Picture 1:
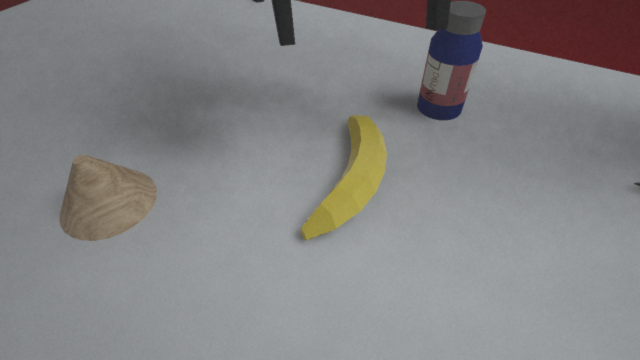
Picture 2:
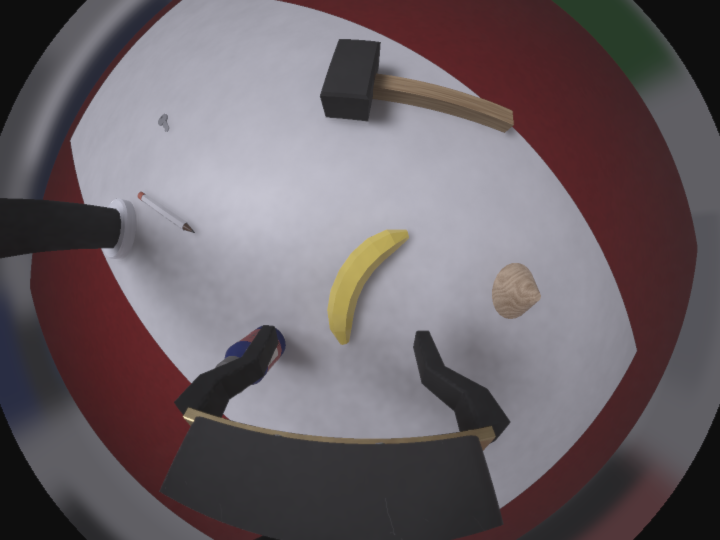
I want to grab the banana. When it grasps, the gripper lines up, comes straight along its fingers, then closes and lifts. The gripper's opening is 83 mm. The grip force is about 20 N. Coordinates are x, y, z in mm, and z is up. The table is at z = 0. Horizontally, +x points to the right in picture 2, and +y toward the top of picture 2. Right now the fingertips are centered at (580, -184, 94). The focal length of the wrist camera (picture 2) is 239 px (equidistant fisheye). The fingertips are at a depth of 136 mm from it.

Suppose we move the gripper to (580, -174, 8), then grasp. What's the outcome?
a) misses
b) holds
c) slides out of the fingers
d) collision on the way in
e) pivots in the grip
b

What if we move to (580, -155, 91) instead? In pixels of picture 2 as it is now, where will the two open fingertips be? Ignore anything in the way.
(276, 288) and (415, 292)

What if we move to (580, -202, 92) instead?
(281, 360) and (411, 365)
